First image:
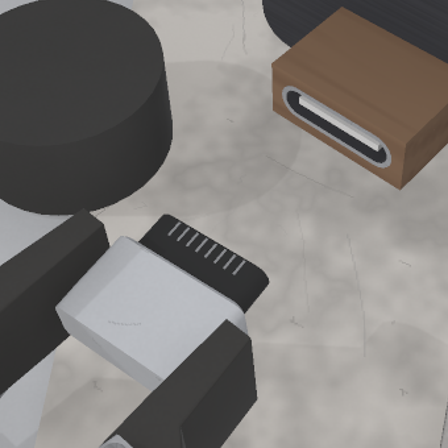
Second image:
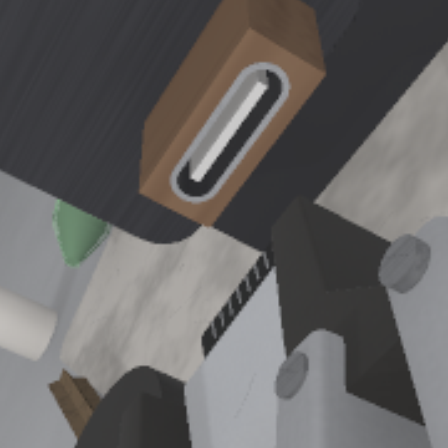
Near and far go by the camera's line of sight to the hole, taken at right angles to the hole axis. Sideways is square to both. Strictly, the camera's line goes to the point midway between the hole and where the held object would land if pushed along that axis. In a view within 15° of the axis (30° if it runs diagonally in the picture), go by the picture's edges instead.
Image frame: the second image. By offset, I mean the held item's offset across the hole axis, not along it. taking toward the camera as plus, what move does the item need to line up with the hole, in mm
+2.8 mm

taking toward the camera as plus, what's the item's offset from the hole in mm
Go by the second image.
-2.8 mm

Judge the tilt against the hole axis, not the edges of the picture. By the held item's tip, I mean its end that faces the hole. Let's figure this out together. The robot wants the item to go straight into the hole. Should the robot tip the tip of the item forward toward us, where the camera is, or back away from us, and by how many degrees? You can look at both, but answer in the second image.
Forward toward us, 2 degrees.

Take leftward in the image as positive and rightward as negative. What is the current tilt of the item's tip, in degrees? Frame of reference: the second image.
6°

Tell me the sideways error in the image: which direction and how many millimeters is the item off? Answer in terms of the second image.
Right, 3.6 mm

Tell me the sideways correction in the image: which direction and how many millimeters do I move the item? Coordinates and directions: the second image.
Left, 3.6 mm
